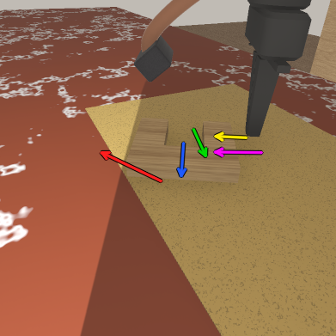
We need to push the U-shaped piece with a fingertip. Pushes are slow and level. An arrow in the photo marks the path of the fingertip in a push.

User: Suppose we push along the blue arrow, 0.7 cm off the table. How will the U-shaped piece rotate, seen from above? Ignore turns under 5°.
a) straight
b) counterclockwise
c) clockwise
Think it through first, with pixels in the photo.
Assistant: The push goes from [183, 143] to [181, 175].
In the photo, it goes mostly down.
The center of mass is at [184, 149].
The push's line passes through the center of mass.
Pushing down, through the center of mass, slides it with almost no turn.
Answer: a
